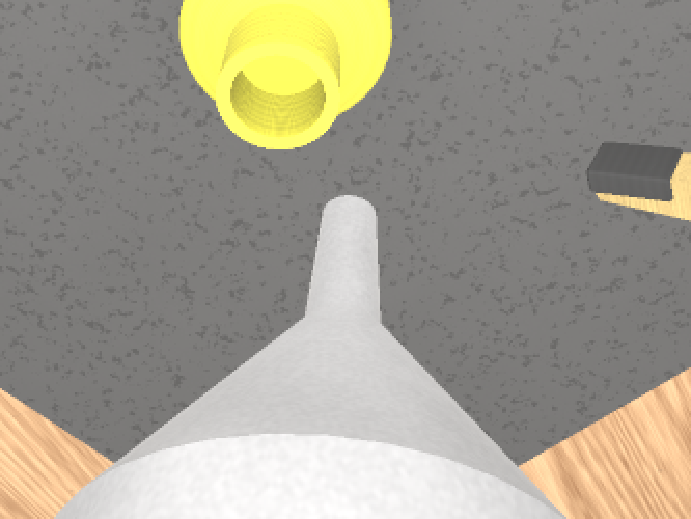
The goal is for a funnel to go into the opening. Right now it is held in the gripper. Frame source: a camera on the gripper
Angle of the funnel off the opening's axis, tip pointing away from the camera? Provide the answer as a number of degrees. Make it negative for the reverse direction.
-3.9
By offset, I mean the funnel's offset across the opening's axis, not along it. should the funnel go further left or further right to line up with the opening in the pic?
further left
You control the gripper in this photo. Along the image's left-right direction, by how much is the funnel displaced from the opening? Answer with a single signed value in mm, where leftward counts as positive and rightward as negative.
-14 mm
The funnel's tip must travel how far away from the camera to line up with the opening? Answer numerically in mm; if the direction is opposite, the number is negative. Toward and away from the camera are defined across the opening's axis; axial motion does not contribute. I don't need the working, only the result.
-4
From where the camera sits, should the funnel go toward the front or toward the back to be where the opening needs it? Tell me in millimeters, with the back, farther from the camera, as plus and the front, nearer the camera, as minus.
-4 mm
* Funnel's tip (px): [349, 216]
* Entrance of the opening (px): [277, 97]
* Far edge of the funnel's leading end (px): [347, 235]
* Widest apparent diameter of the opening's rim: 96 px
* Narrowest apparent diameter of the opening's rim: 81 px
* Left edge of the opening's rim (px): [230, 95]
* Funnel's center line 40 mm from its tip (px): [334, 448]
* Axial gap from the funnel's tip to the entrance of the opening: 29 mm
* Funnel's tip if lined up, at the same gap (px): [266, 191]
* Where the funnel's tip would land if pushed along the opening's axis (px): [347, 119]
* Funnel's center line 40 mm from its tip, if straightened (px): [354, 435]
